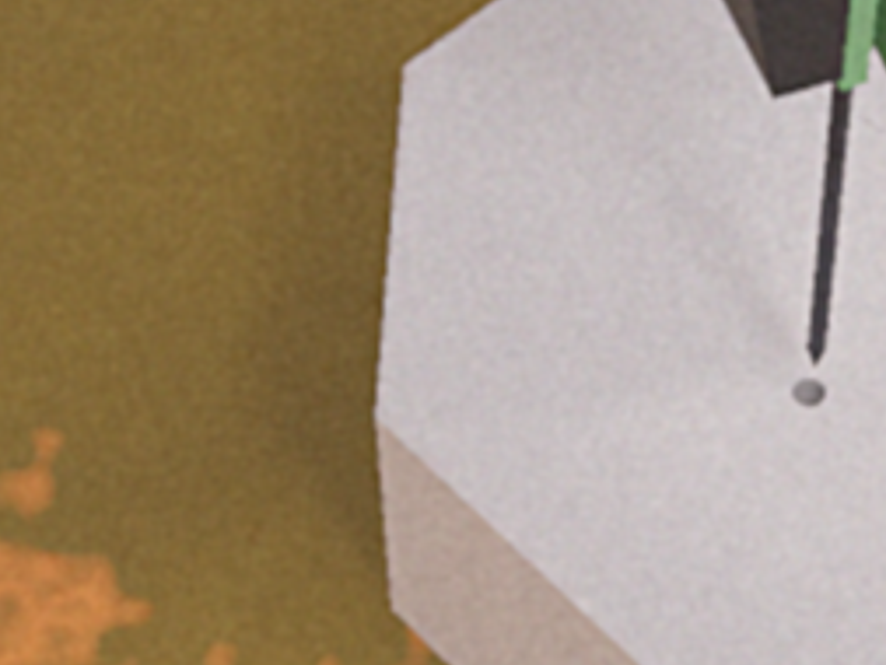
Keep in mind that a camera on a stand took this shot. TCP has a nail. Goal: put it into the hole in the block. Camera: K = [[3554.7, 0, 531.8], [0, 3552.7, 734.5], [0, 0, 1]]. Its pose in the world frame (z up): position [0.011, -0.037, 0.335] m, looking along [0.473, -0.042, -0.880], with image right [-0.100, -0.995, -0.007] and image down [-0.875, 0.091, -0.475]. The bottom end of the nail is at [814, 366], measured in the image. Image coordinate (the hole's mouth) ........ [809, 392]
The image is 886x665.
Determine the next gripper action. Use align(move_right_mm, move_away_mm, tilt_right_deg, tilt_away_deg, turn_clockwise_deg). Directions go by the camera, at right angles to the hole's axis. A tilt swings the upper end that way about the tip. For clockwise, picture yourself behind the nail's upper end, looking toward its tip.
align(-0.2, -0.5, 0, -1, 0)
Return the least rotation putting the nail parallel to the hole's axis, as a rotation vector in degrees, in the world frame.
[0, -1, 0]
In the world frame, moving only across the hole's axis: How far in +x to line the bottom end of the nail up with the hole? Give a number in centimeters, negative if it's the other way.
0.0
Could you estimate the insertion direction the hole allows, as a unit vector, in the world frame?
[0.00, 0.00, -1.00]
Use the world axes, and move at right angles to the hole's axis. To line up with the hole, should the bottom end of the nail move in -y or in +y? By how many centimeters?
0.0 cm
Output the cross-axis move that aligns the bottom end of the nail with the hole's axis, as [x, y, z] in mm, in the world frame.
[-0.4, 0.3, 0.0]
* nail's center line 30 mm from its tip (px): [835, 158]
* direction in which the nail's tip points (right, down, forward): [0.01, 0.49, 0.87]
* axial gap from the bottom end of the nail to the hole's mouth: 0.4 cm
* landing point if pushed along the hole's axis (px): [812, 388]
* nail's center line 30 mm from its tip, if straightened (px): [837, 163]
